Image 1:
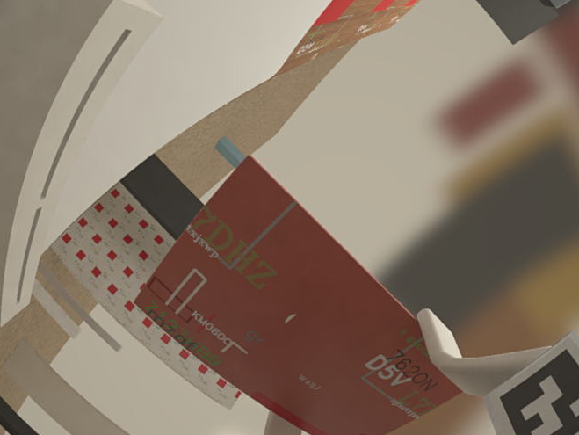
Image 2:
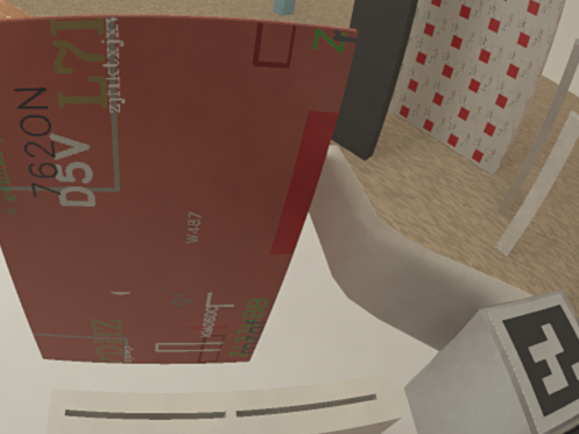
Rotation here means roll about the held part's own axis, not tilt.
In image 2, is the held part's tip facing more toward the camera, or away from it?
away
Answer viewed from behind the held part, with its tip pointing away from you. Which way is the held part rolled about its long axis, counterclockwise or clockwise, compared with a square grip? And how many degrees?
0°
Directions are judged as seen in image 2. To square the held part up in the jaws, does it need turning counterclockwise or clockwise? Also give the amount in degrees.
0°
